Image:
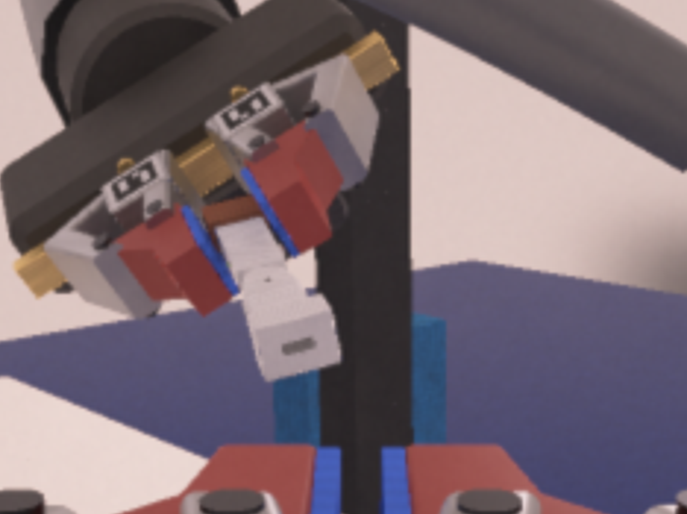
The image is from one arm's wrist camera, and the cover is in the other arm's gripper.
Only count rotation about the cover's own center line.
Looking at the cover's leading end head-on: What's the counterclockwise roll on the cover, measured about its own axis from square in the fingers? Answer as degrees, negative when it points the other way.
-19

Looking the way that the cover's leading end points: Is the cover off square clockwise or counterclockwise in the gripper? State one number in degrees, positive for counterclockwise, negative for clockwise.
19

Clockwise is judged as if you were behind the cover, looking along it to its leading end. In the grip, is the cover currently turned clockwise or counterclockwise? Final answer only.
counterclockwise

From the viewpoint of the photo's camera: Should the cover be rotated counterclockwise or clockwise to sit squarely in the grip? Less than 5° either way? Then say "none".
counterclockwise

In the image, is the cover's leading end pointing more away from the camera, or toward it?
toward
